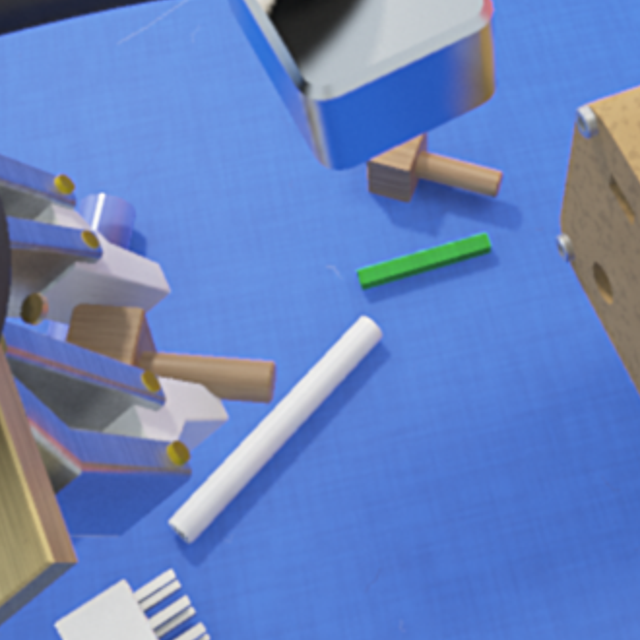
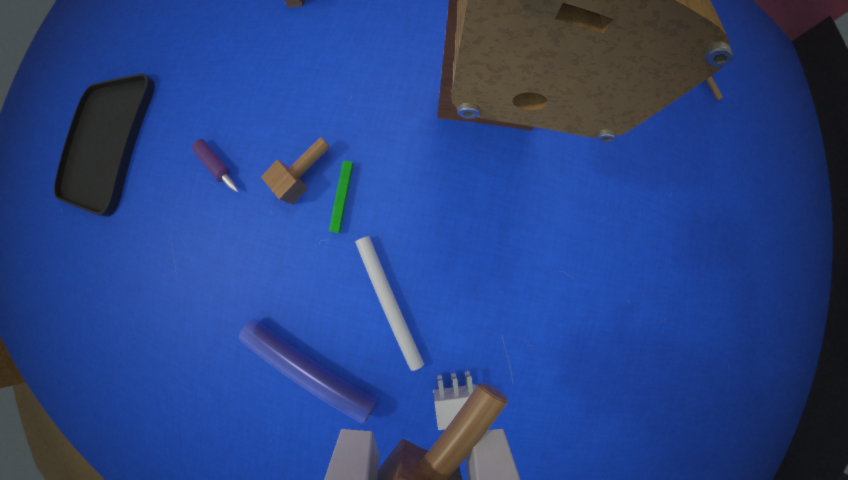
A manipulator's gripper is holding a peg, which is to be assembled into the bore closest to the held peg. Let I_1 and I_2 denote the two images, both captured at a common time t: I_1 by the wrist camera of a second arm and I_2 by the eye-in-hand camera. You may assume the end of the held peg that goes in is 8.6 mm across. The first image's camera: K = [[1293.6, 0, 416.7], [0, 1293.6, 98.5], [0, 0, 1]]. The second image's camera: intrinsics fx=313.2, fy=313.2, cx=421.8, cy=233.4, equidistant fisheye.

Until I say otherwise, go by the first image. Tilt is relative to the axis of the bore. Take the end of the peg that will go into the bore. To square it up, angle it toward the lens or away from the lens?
Away from the lens
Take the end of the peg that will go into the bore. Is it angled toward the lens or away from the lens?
Toward the lens
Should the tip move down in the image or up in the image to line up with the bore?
Down
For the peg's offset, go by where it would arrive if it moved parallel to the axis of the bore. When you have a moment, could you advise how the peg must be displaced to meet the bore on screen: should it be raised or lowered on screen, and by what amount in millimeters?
Lowered, 4.2 mm
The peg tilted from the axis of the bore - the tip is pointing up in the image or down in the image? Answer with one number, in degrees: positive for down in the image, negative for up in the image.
+24
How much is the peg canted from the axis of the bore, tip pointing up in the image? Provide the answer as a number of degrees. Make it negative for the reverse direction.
-24
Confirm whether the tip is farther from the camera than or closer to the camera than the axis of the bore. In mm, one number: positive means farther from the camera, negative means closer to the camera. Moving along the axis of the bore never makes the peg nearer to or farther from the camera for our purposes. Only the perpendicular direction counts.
+0.7
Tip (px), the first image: [273, 382]
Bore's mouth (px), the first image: [602, 282]
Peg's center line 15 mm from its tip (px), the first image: [200, 376]
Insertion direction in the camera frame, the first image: [0.93, -0.30, 0.22]
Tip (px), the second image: [494, 391]
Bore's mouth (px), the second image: [530, 101]
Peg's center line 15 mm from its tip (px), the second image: [459, 438]
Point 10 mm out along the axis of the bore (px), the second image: [530, 135]
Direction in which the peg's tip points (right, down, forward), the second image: [0.53, -0.84, 0.10]
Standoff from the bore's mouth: 72.5 mm
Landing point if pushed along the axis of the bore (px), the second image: [516, 97]
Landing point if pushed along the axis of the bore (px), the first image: [594, 264]
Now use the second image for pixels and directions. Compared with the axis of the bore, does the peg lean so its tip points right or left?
Right
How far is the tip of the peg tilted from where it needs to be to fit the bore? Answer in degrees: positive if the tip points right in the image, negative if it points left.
+24°
